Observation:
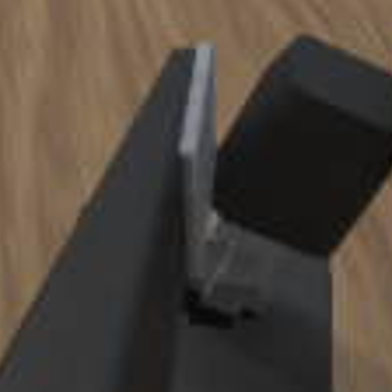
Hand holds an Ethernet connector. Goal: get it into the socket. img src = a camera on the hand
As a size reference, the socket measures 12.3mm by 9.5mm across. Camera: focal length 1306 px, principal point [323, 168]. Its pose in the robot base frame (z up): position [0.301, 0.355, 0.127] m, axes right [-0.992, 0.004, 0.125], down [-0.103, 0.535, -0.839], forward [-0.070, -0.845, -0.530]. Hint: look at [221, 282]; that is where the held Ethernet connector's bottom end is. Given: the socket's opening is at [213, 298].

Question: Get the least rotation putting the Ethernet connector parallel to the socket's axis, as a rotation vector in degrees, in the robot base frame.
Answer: [6, 21, 0]

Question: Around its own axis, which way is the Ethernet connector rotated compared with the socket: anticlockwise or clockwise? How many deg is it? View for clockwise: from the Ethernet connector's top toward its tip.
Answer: 0°

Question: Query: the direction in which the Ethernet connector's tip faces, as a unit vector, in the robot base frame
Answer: [0.35, -0.10, -0.93]

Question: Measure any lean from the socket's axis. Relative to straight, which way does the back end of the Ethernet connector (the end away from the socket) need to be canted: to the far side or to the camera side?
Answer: Far side

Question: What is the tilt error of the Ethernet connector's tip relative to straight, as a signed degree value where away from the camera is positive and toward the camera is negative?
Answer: +6°

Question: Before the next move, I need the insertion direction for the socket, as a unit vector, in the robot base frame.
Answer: [0.00, 0.00, -1.00]

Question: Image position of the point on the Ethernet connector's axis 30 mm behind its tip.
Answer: [327, 121]

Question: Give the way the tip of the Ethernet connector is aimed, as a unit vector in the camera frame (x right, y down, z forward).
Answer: [-0.47, 0.69, 0.55]

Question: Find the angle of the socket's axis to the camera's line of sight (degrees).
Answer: 52°

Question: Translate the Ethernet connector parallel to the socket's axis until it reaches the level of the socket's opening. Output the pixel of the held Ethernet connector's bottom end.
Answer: [220, 296]
